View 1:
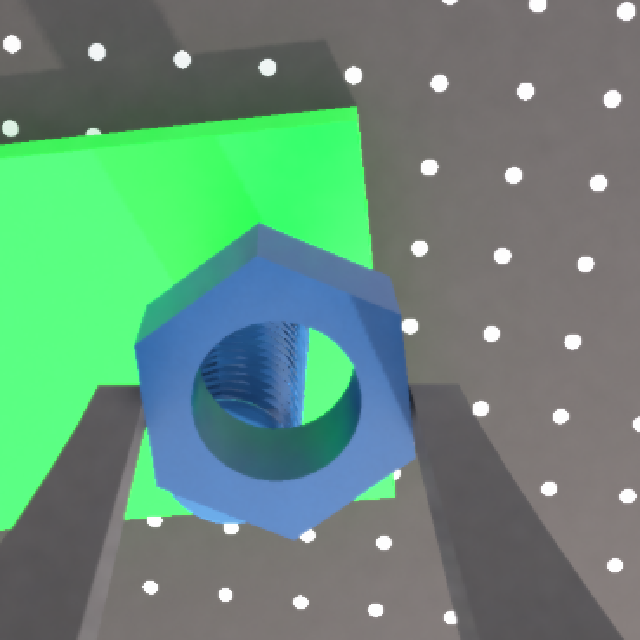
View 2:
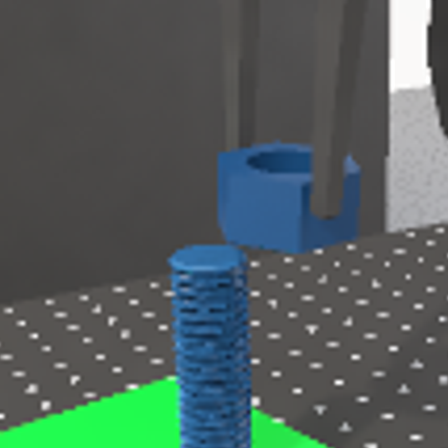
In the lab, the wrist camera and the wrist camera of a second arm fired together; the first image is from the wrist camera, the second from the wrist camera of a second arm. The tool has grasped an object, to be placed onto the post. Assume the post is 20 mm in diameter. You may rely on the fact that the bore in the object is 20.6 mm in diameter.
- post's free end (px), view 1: (227,464)
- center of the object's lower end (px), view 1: (276,356)
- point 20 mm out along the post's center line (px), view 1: (214,532)
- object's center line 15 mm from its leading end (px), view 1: (276,396)
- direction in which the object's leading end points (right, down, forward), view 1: [0.00, -0.29, 0.96]
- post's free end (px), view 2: (208,255)
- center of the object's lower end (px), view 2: (285,229)
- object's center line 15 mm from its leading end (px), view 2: (287,170)
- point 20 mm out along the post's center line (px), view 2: (205,175)
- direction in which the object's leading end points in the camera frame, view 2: [0.00, 0.90, 0.44]
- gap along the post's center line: 5 mm
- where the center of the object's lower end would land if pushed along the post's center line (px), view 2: (285,248)
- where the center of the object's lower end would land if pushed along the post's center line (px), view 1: (278,343)
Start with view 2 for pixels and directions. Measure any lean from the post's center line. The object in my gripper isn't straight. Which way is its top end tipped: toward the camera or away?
Toward the camera.
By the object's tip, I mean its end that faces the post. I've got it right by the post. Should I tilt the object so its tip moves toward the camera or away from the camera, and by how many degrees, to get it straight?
Tip toward the camera, 2°
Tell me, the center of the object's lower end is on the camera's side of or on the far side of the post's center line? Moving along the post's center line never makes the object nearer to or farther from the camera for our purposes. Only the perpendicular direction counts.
far side
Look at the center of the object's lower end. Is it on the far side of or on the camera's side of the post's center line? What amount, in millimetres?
far side, 3 mm
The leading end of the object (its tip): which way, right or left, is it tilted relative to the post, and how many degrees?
Left, 3°
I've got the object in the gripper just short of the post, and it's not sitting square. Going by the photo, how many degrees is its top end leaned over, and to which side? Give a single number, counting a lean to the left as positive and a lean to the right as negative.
-3°
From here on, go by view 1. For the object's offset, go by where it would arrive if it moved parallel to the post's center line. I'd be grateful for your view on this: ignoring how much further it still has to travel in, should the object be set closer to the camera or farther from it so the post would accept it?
farther
